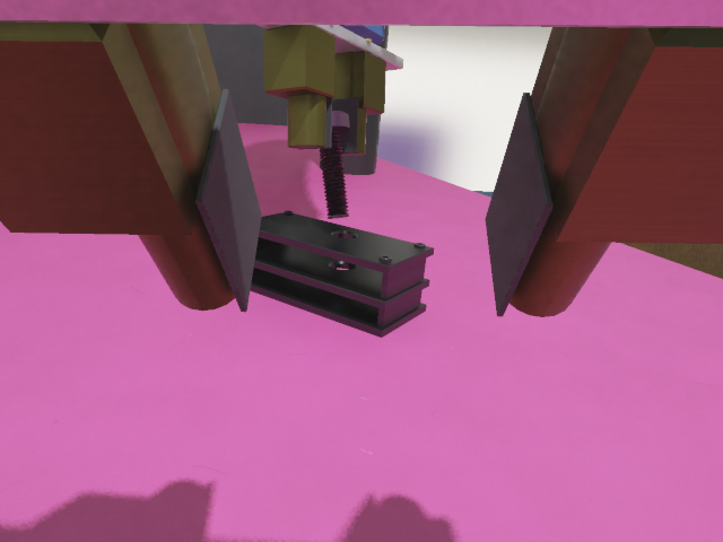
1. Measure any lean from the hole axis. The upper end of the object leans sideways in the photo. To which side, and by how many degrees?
Left, 11°
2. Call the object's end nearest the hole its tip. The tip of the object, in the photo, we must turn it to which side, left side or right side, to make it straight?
left
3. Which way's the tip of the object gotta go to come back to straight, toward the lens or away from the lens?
Away
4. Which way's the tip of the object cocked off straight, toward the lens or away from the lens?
Toward
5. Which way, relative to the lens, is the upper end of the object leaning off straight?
Away from the lens
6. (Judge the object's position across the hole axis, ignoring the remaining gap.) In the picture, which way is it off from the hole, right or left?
left
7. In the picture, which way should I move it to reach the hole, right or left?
right
